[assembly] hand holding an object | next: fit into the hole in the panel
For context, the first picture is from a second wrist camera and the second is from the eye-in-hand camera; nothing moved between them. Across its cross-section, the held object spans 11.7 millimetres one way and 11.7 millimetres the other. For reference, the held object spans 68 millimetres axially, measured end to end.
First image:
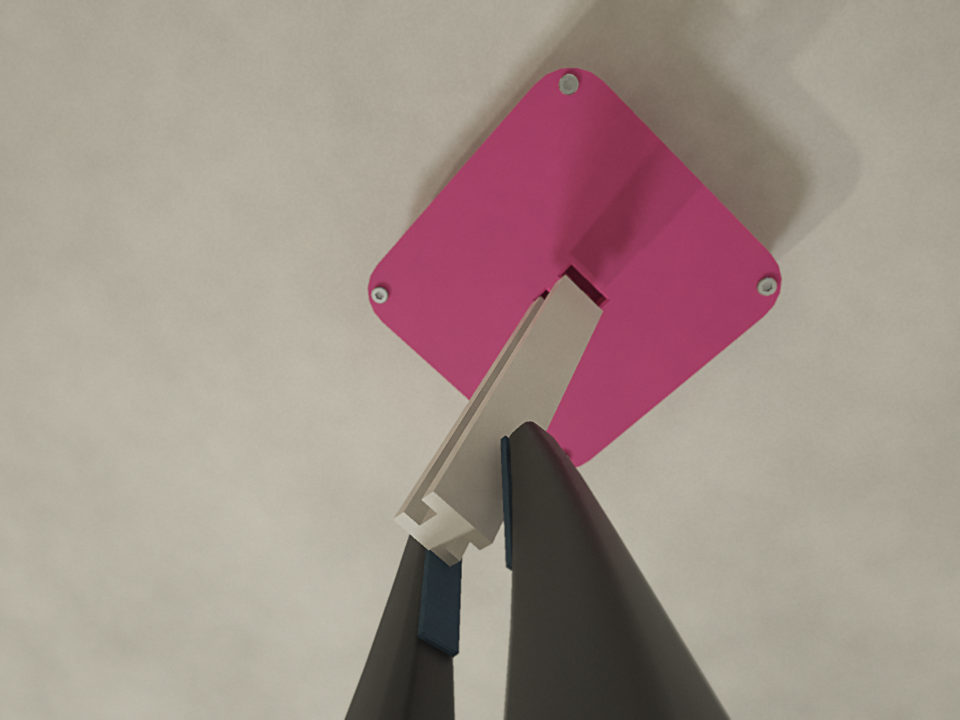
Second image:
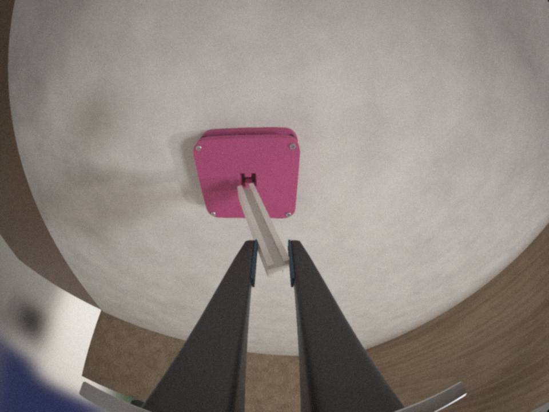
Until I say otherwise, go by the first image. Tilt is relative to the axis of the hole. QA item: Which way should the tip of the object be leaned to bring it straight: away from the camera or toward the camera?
The tip should be leaned 15° away from the camera.

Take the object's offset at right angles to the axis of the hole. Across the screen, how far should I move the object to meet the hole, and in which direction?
0.9 mm to the right

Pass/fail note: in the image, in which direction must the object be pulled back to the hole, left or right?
Right

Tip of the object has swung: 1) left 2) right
2

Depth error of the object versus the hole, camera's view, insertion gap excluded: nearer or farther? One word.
nearer

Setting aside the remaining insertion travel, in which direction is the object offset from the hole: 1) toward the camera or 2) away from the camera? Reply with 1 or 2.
1

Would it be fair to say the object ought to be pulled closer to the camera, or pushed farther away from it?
pushed
